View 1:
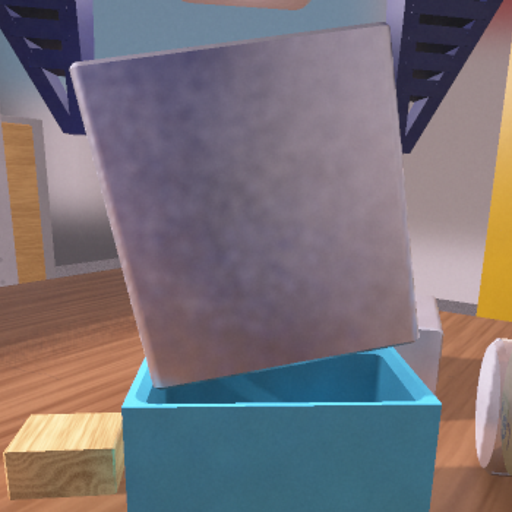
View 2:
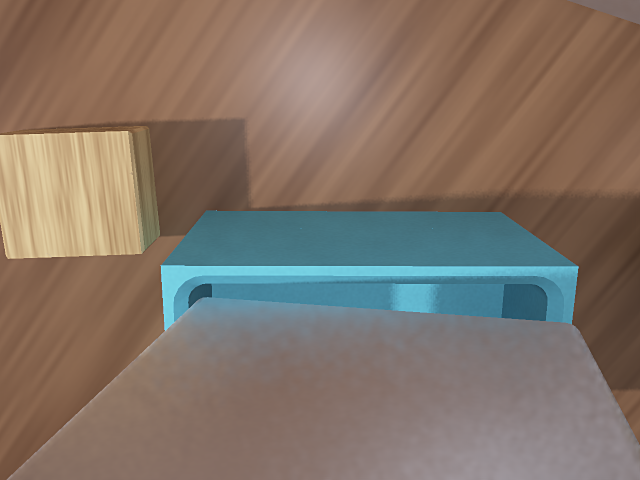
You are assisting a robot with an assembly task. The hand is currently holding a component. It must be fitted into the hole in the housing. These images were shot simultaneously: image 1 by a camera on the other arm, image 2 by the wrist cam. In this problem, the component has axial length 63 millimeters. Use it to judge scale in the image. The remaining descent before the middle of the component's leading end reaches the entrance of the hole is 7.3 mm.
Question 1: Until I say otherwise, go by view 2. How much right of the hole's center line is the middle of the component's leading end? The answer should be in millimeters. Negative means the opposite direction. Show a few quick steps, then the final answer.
Leading end at (374, 416), hole at (367, 395)
Gap along the axis ≈ 7.3 mm
Pushed straight in, it lands at (370, 394)
Its miss has a component of 3.2 px right
Scale that way ≈ 5.88 px/mm
Offset = 3.2 / 5.88 = 0.5 mm
=> 0.5
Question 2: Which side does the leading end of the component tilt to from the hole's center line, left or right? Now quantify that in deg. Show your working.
Leading end at (374, 416)
10 mm back along its center line: (367, 453)
If it were straight, that would be at (381, 453)
The difference has a component of 13.6 px left
At about 6.98 px/mm, that's 13.6 / 6.98 = 1.9 mm
Its rear end leans asin(1.9 / 10) = 11° that way, so its leading end points right
=> right, 11 degrees
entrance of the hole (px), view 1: (280, 369)
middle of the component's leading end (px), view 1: (283, 341)
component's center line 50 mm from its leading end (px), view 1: (244, 122)
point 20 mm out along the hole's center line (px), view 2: (379, 465)
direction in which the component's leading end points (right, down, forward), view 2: [0.17, -0.27, 0.95]
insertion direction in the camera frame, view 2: [-0.02, -0.26, 0.97]
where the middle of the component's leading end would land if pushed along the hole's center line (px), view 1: (282, 369)
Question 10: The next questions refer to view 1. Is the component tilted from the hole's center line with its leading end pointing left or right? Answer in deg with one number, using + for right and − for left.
11
